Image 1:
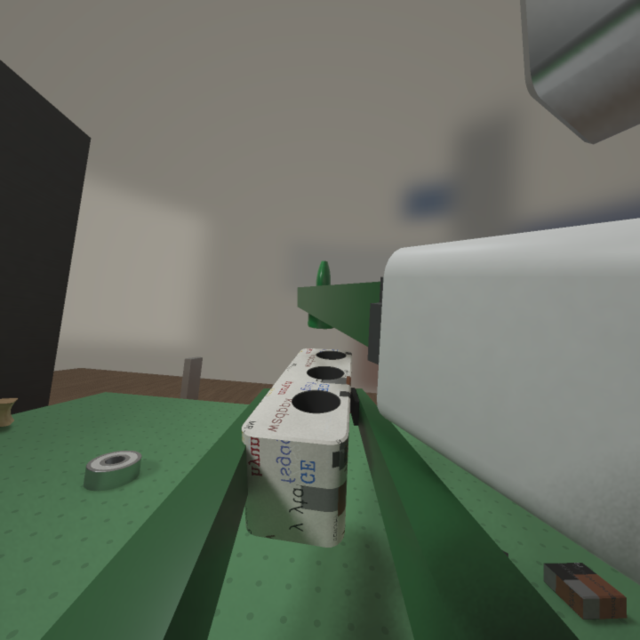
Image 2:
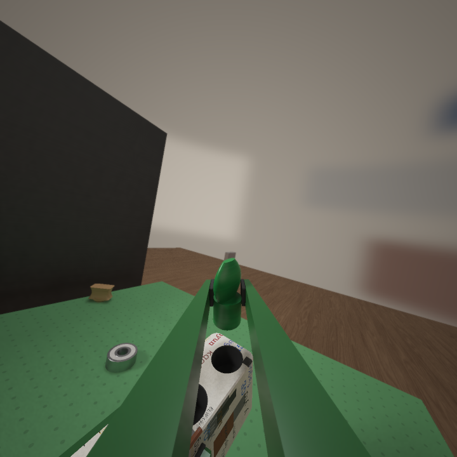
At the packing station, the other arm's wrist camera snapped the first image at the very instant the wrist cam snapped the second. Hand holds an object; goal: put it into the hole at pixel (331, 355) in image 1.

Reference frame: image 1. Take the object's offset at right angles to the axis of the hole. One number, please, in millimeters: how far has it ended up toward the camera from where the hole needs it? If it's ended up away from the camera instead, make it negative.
-11.3 mm
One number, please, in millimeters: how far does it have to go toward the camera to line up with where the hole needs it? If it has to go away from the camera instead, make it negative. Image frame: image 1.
+11.3 mm
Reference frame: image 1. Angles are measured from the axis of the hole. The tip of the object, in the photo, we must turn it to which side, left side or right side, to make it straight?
right
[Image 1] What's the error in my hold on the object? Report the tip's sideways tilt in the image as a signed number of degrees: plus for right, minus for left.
-2°
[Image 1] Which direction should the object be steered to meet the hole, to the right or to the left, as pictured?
It should be steered to the right.
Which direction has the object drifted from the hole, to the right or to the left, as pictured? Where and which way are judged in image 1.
It has drifted to the left.
